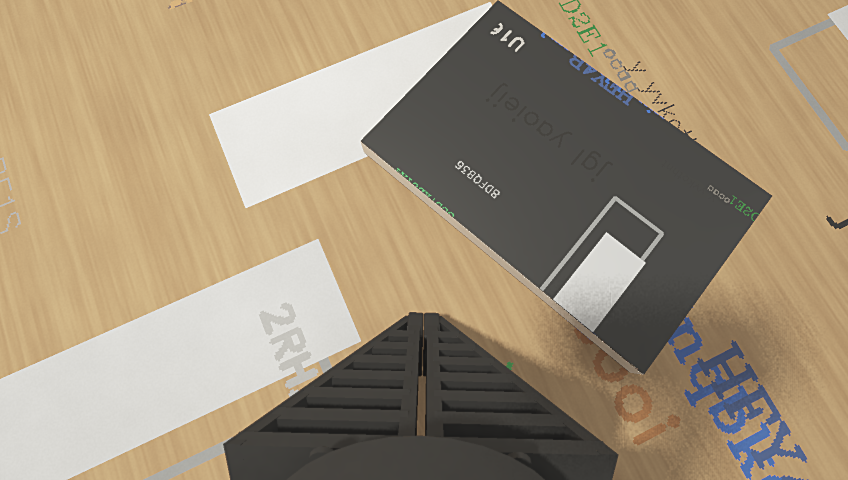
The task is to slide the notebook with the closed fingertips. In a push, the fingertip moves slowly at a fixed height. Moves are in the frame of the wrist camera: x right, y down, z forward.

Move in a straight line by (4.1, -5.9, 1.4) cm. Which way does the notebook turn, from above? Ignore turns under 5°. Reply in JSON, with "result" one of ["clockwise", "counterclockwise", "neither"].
{"result": "clockwise"}
